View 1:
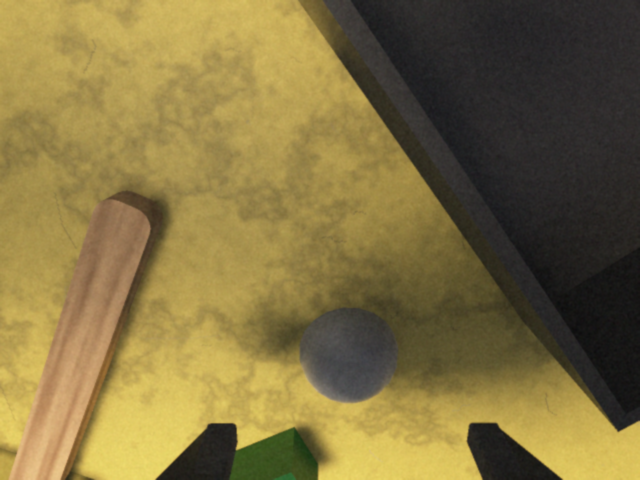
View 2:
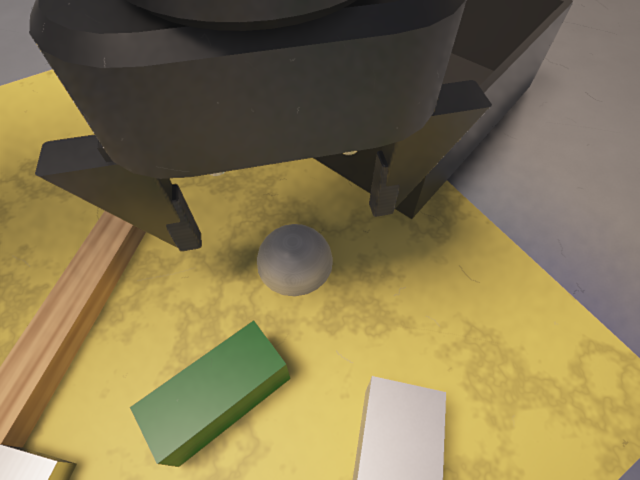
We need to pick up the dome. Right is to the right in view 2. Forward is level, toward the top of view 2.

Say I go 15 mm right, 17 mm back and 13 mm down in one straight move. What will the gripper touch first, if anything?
Nothing
